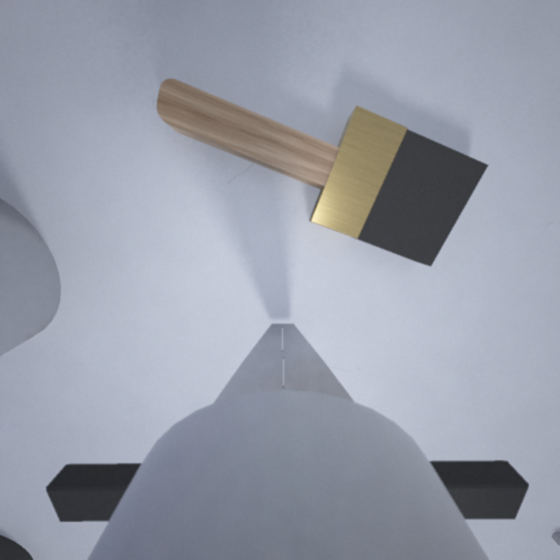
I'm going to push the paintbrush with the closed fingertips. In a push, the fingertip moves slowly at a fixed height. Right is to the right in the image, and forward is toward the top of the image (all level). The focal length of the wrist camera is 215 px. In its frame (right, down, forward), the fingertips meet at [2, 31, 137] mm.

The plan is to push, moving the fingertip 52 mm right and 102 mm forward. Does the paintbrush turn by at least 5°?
Yes

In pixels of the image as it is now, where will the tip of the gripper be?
[385, 146]

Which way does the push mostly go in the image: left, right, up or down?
up

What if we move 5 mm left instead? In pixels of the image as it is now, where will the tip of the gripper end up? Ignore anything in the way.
[274, 328]

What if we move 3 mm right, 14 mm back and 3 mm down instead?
[286, 345]
